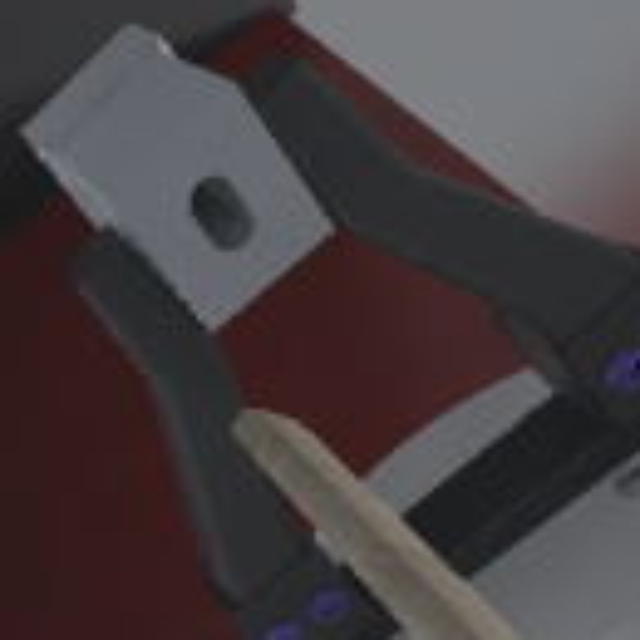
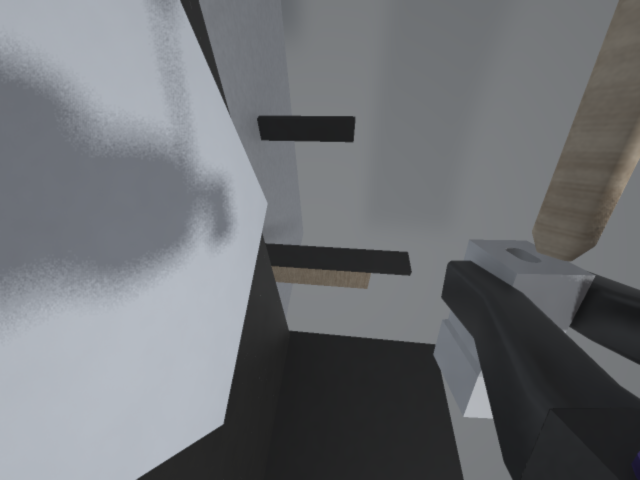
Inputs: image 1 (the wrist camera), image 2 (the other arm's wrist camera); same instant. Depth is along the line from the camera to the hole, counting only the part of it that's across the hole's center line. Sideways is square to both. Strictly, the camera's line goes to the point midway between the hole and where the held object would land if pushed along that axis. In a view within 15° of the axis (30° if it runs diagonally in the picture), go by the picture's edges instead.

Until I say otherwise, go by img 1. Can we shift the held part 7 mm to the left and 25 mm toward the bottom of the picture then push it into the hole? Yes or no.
No. That move goes the wrong way. Turn the held part 29 degrees clockwise, as seen from its back end. Move the held part 7 mm to the left and 25 mm toward the top of the picture. Then guide it straight in.
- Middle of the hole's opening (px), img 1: (222, 214)
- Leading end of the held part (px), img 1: (258, 421)
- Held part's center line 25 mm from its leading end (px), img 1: (326, 491)
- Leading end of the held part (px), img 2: (553, 255)
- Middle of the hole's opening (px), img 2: (522, 254)
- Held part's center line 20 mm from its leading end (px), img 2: (596, 155)
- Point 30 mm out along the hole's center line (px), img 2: (560, 152)
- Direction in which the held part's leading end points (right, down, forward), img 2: [0.00, 0.92, 0.40]
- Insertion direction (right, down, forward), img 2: [0.01, 0.92, 0.40]
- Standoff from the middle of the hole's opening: 10 mm
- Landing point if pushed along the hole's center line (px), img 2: (536, 295)
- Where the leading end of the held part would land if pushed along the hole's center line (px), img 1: (236, 396)
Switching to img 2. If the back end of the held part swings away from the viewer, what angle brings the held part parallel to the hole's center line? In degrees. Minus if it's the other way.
0
